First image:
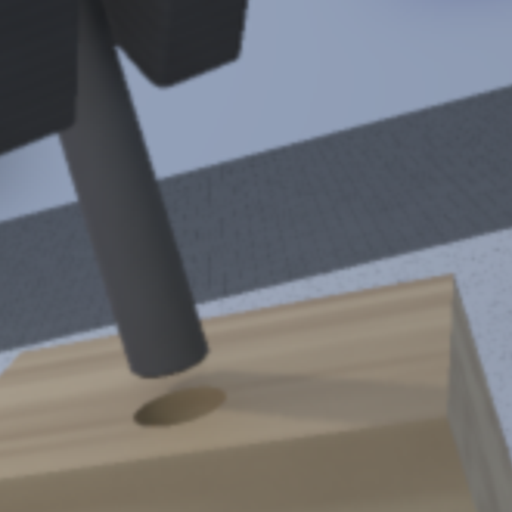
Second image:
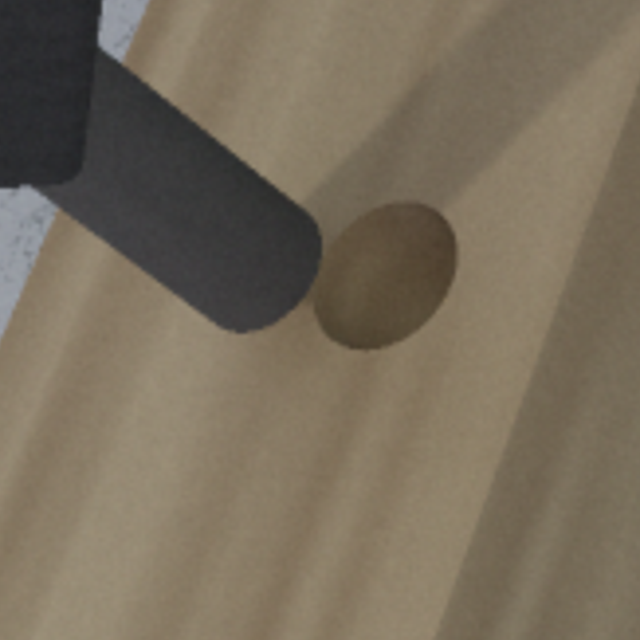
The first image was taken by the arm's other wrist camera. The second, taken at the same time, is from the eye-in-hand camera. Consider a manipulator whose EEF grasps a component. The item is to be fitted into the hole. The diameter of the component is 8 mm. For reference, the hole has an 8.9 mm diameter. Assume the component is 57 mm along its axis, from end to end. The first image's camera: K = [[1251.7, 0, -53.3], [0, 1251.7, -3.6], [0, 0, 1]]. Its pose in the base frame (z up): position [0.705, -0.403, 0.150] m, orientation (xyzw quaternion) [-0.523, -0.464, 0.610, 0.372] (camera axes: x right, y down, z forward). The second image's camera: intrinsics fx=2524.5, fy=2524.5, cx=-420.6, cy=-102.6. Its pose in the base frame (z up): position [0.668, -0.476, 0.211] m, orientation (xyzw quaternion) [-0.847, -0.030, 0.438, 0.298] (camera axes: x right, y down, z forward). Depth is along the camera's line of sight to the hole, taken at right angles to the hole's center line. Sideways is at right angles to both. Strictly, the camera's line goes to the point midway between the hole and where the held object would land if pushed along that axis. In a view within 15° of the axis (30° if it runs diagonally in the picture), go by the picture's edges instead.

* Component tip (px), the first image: [170, 363]
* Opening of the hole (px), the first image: [179, 406]
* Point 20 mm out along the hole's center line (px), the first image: [116, 200]
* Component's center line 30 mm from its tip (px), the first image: [80, 69]
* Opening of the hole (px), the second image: [383, 275]
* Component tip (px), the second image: [264, 270]
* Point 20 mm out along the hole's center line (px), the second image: [150, 89]
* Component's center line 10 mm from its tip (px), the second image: [151, 183]
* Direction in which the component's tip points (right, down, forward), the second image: [0.72, 0.53, 0.44]
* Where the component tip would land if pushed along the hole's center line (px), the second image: [288, 289]
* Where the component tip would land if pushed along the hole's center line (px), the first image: [177, 384]
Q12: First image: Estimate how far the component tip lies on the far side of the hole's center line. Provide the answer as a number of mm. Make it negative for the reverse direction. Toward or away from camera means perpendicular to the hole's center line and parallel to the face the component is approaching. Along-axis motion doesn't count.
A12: +6.1
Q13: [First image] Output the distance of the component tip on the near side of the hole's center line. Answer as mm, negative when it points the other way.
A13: -6.1
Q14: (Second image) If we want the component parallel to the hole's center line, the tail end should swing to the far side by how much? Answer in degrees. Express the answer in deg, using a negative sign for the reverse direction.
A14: 0.0
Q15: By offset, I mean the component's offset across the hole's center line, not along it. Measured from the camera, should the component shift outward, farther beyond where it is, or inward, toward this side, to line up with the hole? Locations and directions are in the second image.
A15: Inward
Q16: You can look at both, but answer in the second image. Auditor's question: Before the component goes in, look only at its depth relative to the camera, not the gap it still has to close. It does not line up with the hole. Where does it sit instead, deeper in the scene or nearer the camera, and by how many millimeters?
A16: Deeper in the scene, 4.8 mm
